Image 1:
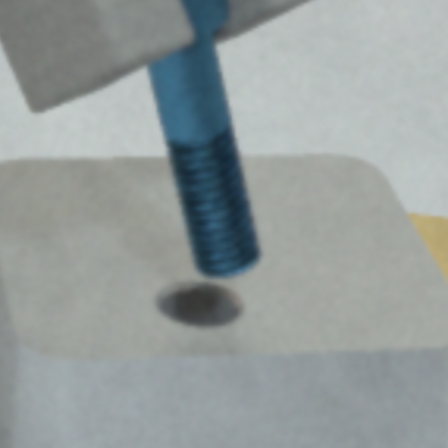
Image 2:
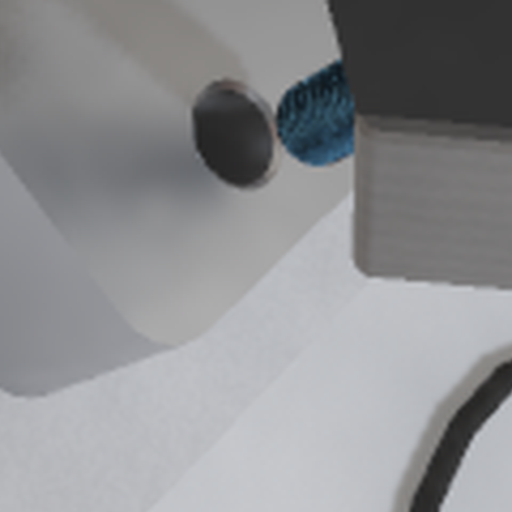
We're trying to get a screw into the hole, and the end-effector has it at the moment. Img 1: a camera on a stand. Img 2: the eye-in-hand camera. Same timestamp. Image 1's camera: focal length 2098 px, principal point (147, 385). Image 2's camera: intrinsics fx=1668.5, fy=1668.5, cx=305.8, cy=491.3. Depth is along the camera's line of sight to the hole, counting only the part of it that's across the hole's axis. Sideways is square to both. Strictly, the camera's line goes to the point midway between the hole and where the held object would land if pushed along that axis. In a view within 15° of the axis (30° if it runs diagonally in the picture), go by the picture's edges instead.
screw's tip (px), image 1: (228, 262)
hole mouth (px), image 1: (199, 303)
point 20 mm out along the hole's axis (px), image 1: (215, 149)
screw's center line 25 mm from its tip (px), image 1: (182, 62)
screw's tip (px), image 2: (314, 124)
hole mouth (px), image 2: (238, 134)
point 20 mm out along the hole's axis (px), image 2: (377, 61)
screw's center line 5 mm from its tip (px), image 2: (337, 112)
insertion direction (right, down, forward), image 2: [-0.61, 0.13, 0.78]
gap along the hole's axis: 7 mm
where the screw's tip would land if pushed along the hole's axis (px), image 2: (268, 147)
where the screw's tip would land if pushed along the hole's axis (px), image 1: (222, 315)
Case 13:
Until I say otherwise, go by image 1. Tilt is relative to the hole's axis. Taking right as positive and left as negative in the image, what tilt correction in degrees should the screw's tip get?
-17°
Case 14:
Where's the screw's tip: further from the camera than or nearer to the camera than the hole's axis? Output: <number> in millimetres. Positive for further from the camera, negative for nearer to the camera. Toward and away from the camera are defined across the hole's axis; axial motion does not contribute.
-2
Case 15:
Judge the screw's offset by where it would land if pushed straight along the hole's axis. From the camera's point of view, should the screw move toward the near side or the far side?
Toward the far side.
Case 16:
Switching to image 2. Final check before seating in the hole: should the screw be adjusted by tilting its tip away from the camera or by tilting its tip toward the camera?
It should be adjusted by tilting its tip 17° toward the camera.
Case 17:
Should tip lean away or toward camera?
toward
